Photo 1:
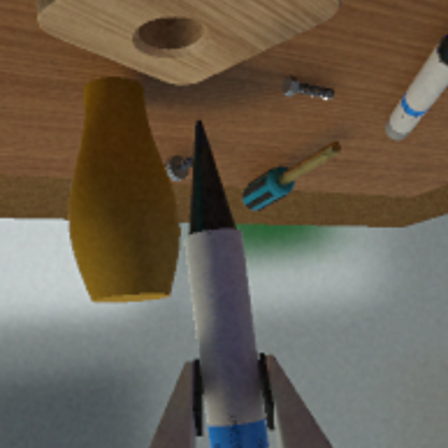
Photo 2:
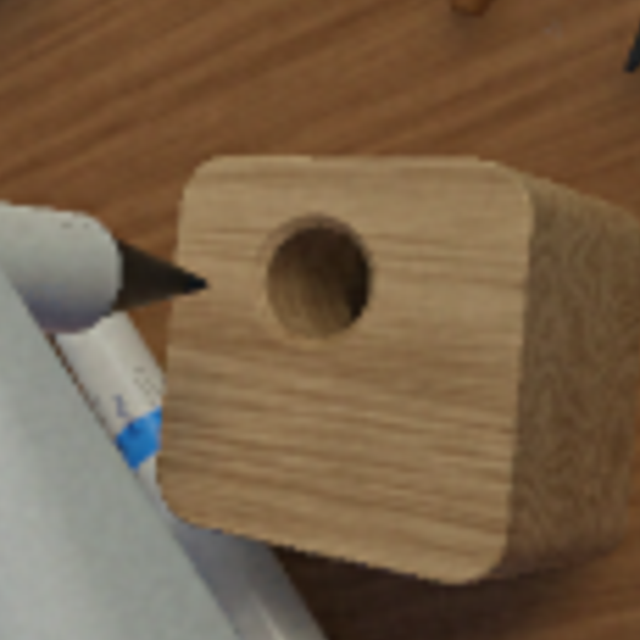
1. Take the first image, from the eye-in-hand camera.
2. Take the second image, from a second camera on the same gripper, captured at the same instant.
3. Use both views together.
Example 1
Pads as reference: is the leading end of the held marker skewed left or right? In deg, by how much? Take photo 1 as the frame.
2° left
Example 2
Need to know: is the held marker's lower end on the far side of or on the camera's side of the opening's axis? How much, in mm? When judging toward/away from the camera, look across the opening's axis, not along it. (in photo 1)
2.8 mm to the far side
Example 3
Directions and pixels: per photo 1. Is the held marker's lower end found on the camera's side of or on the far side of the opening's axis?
Far side
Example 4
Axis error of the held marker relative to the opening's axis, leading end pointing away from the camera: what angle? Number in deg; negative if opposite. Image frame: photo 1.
0
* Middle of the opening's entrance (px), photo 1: (171, 39)
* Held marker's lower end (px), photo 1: (198, 121)
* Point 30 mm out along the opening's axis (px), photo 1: (180, 138)
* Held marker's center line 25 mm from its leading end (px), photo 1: (208, 201)
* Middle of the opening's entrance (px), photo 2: (311, 281)
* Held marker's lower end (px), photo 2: (204, 284)
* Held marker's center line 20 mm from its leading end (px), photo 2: (132, 278)
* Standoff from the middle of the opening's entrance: 24.2 mm
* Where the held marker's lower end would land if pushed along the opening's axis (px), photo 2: (277, 294)
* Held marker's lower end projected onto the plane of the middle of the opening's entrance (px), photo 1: (192, 42)
